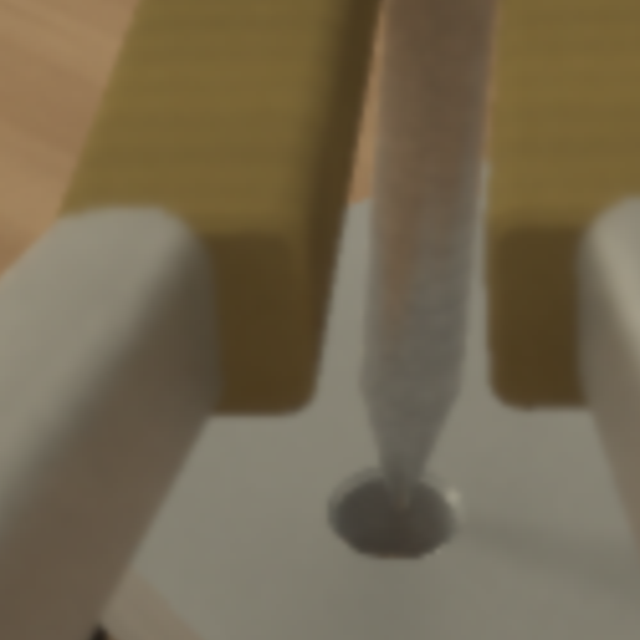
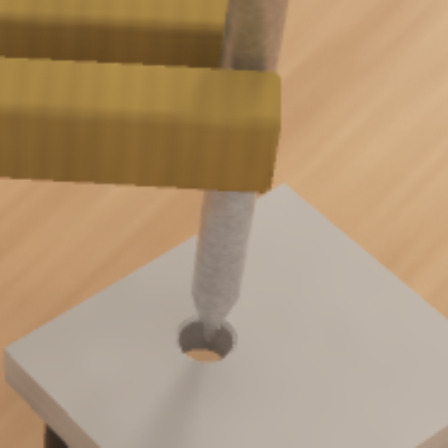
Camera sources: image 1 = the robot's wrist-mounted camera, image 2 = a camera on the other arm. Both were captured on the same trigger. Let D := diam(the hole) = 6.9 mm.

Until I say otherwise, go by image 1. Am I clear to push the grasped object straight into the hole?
Yes. It's lined up and straight, so slide it straight in.
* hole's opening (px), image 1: [395, 511]
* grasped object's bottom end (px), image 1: [399, 505]
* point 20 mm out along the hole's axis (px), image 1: [418, 219]
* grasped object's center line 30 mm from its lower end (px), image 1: [437, 56]
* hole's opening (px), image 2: [206, 338]
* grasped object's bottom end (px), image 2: [208, 338]
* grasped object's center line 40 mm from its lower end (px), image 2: [245, 87]
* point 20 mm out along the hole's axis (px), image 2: [222, 224]
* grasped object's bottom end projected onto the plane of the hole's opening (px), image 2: [208, 339]
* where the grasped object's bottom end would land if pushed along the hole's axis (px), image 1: [399, 507]
